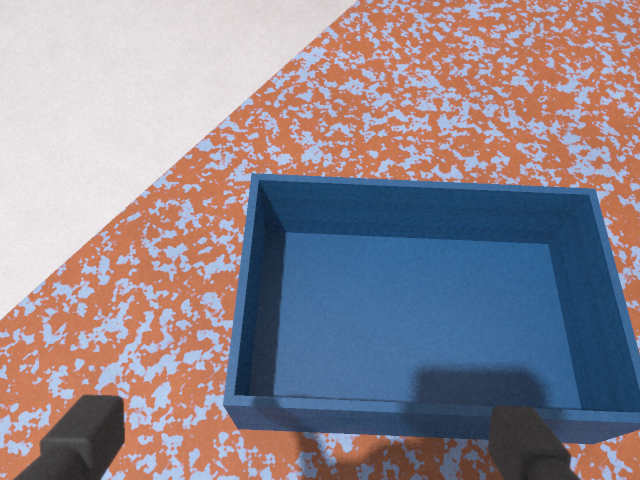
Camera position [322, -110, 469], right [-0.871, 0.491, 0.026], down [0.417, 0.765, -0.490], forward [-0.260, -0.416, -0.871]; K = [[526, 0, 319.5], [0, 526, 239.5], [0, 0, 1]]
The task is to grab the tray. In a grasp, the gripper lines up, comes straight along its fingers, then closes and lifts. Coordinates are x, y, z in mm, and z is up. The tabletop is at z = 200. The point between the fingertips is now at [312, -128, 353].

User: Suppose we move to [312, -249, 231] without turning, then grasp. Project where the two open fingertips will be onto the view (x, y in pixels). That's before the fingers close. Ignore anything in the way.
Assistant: [115, 249] and [266, 254]

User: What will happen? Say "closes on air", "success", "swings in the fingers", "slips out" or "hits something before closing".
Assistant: success

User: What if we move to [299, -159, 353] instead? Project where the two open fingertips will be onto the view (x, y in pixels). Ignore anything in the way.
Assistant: [132, 276] and [450, 285]

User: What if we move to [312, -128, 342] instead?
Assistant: [136, 430] and [472, 438]

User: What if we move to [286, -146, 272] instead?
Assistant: [241, 381] and [448, 387]

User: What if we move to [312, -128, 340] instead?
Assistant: [140, 430] and [472, 438]

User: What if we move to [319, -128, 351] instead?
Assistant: [92, 439] and [458, 449]

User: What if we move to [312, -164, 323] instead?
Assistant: [113, 326] and [379, 333]
